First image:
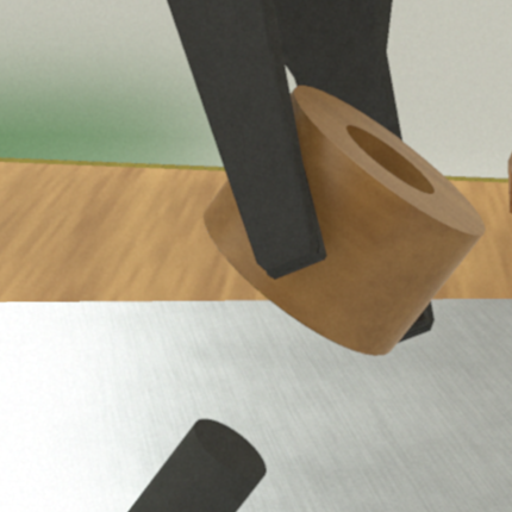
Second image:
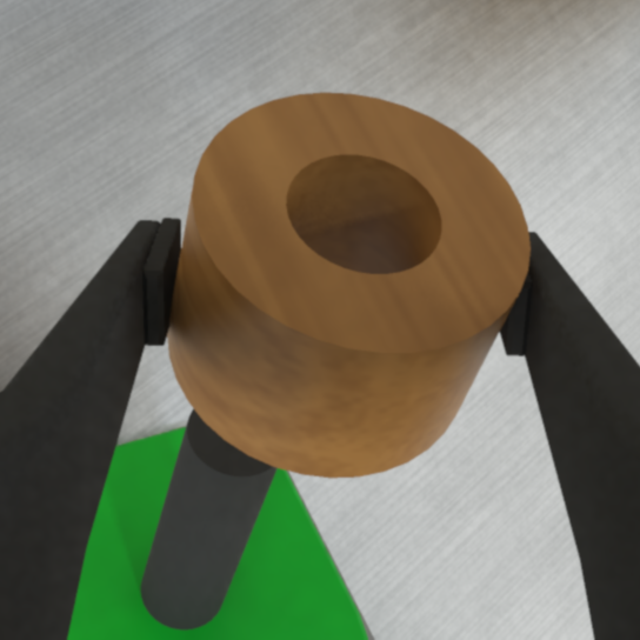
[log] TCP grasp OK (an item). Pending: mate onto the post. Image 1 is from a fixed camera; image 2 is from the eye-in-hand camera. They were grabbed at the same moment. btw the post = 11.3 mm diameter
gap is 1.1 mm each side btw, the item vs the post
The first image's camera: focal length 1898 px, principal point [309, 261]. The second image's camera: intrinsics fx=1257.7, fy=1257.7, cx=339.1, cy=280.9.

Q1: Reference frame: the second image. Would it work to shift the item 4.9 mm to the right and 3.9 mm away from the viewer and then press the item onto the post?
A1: Not yet. That move goes the wrong way. Shift the item 4.9 mm to the left and 3.9 mm away from the viewer. Then push it straight on.
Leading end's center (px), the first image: [297, 280]
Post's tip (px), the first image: [230, 448]
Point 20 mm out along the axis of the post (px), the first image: [320, 332]
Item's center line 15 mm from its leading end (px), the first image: [369, 187]
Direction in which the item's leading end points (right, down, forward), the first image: [-0.59, 0.77, 0.26]
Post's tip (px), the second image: [237, 432]
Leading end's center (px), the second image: [319, 346]
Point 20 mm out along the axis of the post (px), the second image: [274, 324]
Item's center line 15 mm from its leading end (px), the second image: [353, 245]
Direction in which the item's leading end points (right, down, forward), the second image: [-0.21, 0.62, 0.75]
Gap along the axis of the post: 23.8 mm
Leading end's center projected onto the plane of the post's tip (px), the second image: [268, 475]
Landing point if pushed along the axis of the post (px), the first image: [190, 421]
